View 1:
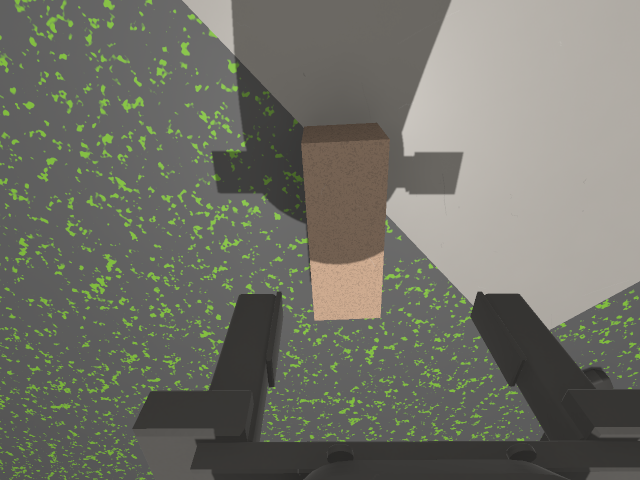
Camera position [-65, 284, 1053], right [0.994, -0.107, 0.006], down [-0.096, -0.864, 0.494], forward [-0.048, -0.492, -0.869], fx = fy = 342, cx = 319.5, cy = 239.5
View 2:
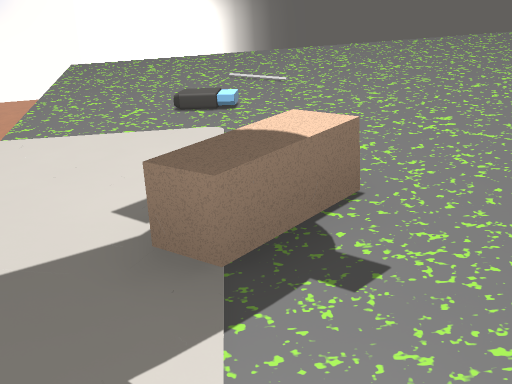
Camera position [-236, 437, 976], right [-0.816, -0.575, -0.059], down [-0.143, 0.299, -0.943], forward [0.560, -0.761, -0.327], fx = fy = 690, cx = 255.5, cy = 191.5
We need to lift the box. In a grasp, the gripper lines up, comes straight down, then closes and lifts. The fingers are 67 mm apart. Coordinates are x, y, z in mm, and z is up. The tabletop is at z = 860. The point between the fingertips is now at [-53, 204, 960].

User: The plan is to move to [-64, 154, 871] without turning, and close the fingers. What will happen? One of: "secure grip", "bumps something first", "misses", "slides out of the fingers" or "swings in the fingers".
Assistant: secure grip

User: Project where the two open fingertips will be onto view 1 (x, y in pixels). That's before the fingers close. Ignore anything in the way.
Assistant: [289, 274] and [392, 274]
